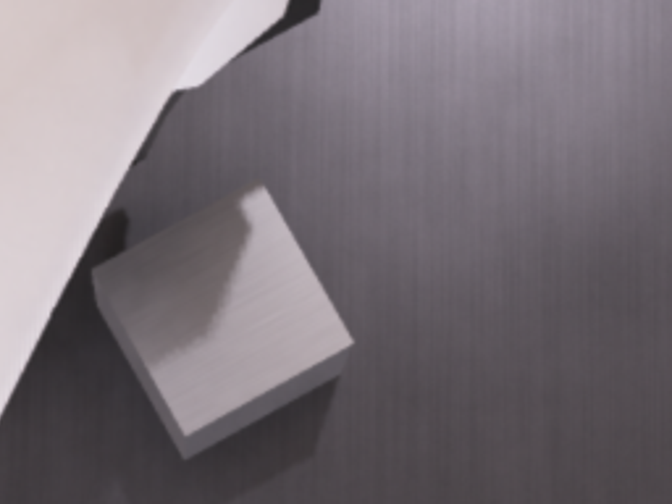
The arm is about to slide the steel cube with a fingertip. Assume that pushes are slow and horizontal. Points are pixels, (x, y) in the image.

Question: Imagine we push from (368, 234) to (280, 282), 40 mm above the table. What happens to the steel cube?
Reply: It slides along with almost no turn.
